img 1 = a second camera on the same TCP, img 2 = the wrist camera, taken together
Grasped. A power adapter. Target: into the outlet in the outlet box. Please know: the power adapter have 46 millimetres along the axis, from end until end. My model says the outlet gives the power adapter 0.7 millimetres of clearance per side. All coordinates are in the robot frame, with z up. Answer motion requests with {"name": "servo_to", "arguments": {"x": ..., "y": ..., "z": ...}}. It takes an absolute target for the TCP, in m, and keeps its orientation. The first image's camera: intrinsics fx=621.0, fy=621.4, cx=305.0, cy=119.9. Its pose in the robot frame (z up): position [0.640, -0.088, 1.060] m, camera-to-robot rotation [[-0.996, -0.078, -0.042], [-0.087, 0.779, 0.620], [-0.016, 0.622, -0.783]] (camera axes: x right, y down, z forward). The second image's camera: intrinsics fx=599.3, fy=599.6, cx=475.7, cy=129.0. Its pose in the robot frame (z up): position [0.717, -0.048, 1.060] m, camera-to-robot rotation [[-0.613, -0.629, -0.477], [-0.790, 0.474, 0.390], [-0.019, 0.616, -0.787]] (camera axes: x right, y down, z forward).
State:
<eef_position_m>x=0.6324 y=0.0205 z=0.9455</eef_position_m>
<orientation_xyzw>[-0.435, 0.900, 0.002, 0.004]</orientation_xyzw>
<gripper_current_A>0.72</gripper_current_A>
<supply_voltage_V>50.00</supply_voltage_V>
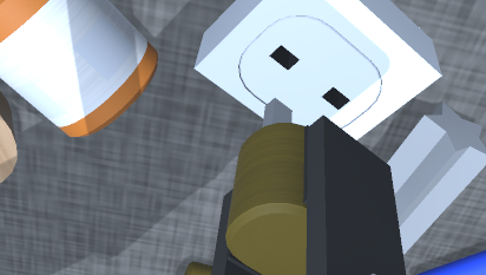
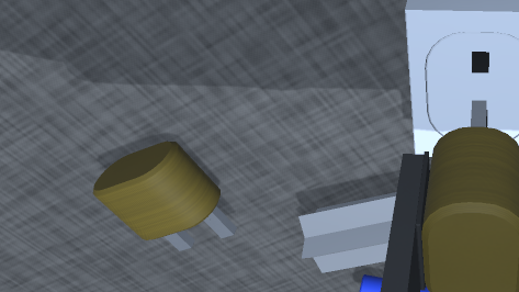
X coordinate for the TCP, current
0.6324 m
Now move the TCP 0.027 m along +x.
{"name": "servo_to", "arguments": {"x": 0.6594, "y": 0.0205, "z": 0.9455}}
